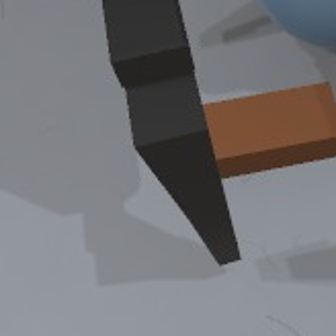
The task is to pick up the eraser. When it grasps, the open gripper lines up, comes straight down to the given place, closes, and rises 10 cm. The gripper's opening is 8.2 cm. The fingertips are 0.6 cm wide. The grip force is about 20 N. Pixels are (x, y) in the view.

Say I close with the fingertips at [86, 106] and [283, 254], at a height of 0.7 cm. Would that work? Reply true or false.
false
